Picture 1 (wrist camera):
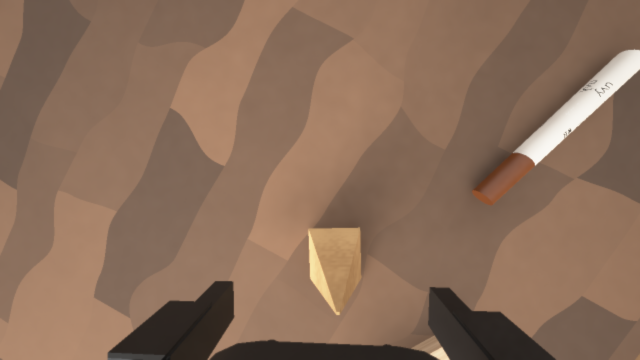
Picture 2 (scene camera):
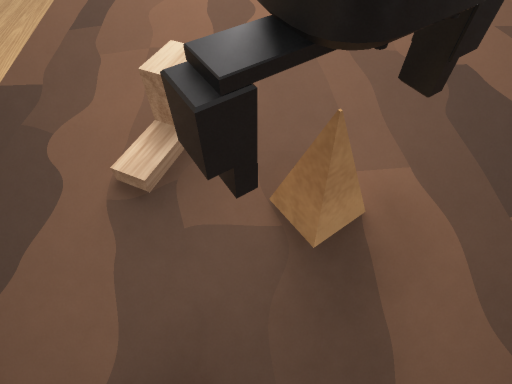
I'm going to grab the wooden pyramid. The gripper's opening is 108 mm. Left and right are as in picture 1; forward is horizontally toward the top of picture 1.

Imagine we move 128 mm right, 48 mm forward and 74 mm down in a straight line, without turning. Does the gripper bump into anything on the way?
Yes
